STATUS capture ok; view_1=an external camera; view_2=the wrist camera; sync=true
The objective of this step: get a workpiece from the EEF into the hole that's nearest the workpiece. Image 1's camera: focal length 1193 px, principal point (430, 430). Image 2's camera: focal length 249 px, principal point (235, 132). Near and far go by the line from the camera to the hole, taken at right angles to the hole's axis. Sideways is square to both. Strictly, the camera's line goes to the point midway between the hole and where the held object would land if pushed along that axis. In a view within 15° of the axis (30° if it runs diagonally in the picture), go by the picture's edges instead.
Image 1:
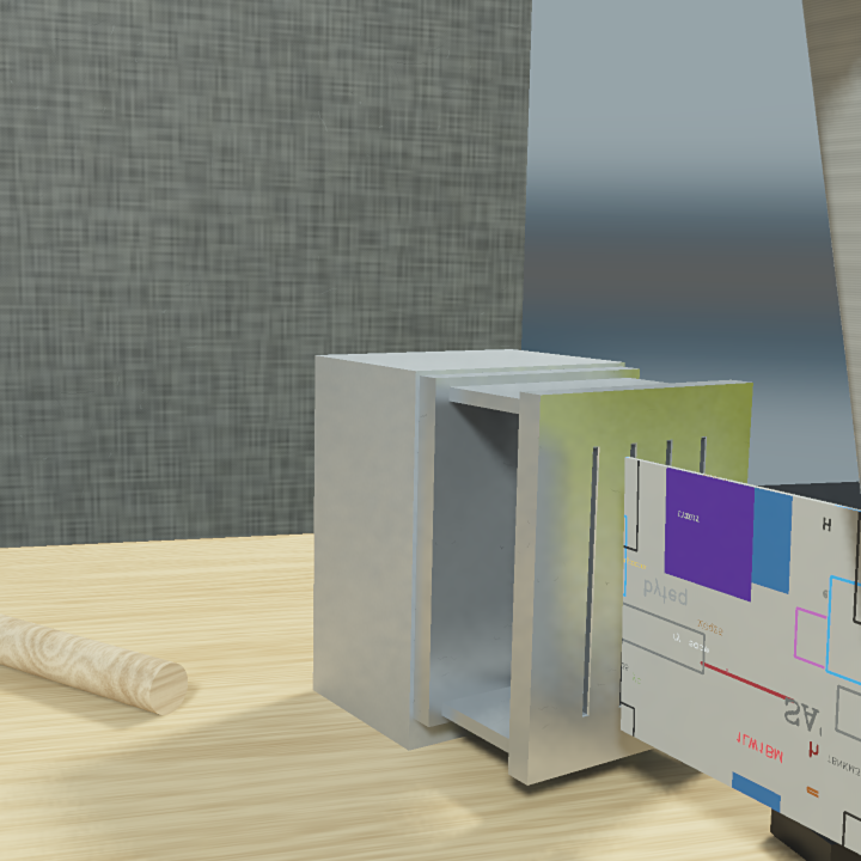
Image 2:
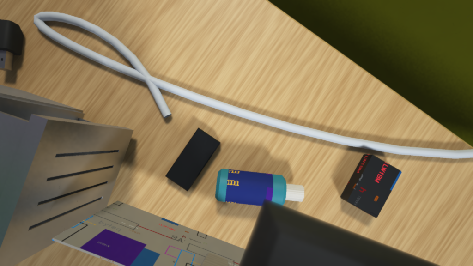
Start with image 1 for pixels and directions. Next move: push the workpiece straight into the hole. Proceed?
Not yet. Turn the workpiece 2° clockwise, as seen from its tail end. Then guide it straight in.
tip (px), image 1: (624, 595)
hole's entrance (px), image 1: (590, 583)
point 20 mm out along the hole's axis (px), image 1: (663, 608)
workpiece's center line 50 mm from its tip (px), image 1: (837, 675)
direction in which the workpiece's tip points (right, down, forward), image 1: [-0.53, -0.13, 0.84]
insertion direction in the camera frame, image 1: [-0.56, -0.13, 0.82]
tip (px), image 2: (91, 215)
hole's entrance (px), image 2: (73, 209)
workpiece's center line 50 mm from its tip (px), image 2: (184, 251)
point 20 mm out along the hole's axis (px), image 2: (111, 222)
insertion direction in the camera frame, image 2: [-0.95, -0.32, 0.00]
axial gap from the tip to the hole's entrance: 0.95 cm
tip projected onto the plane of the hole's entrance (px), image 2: (73, 209)
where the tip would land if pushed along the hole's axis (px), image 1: (590, 584)
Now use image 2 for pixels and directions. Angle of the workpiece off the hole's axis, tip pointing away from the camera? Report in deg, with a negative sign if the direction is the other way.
-1
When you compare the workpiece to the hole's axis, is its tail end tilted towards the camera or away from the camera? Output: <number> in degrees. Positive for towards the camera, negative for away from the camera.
-1
